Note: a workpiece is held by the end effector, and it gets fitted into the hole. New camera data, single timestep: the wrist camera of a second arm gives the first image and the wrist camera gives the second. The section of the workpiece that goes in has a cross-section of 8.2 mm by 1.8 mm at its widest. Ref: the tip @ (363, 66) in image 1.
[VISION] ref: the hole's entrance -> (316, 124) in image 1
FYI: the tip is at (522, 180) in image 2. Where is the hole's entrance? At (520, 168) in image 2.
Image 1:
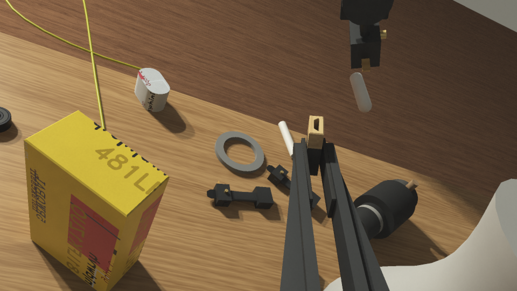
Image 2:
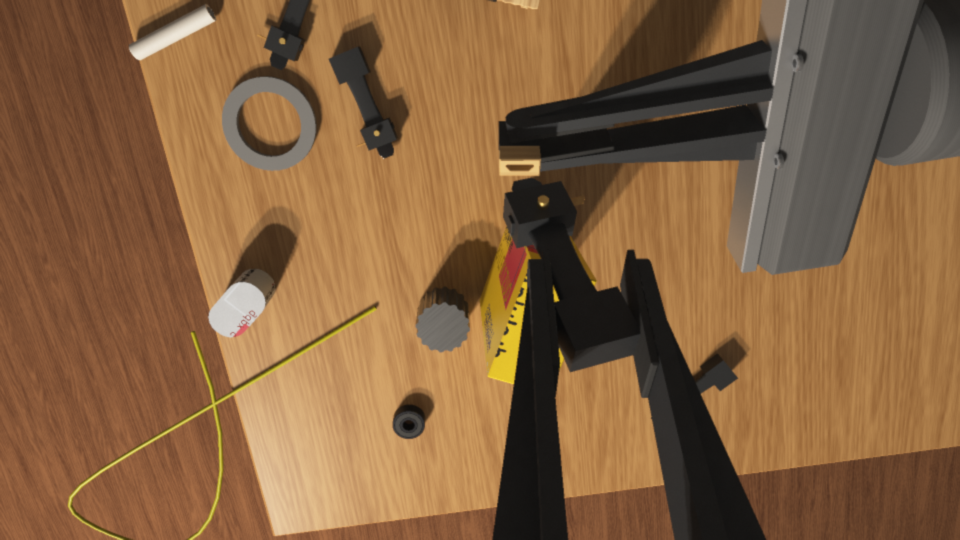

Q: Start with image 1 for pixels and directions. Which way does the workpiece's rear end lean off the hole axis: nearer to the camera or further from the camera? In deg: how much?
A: 19.2° nearer
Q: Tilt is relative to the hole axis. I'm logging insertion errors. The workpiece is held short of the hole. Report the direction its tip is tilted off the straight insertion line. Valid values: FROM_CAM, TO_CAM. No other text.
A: FROM_CAM
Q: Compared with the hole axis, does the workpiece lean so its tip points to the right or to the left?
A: right
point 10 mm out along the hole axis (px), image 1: (319, 103)
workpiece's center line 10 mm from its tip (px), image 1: (364, 44)
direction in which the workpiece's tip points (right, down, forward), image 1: [0.22, 0.54, 0.81]
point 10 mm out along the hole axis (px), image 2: (521, 186)
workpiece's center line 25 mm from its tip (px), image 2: (557, 252)
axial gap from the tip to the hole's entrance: 27 mm
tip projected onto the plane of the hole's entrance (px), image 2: (518, 128)
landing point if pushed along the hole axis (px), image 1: (350, 126)
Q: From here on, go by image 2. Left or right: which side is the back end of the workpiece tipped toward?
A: Right
